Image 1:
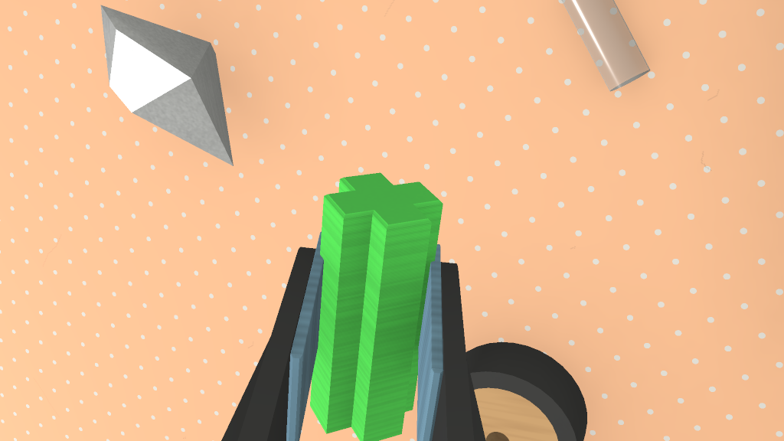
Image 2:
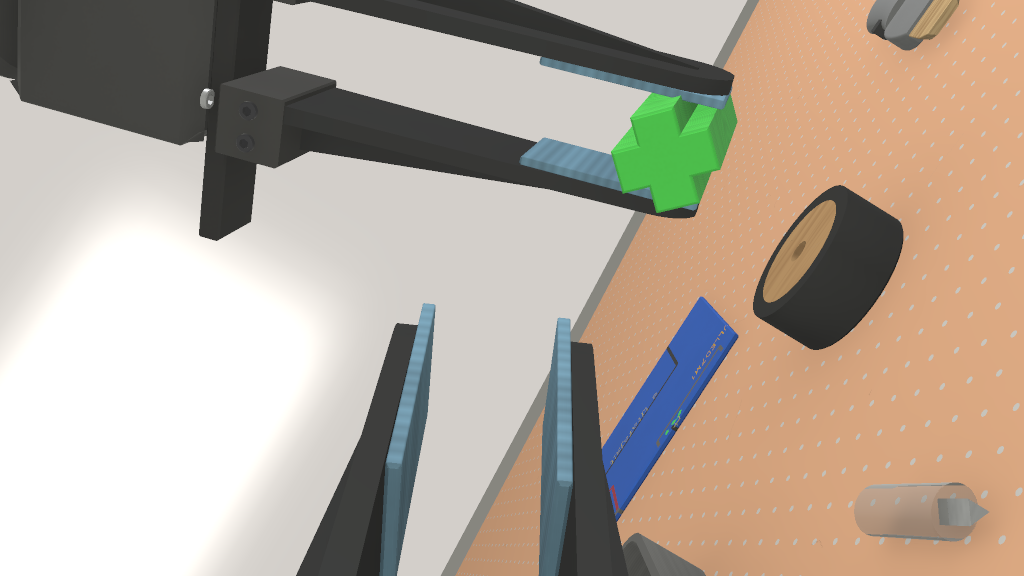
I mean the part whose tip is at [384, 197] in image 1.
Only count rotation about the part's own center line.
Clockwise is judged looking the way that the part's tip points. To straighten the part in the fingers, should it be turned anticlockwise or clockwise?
anticlockwise

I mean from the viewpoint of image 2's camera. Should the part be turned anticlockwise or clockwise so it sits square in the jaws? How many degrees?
29 degrees clockwise

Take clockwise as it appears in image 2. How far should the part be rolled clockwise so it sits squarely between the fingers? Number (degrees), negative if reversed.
29
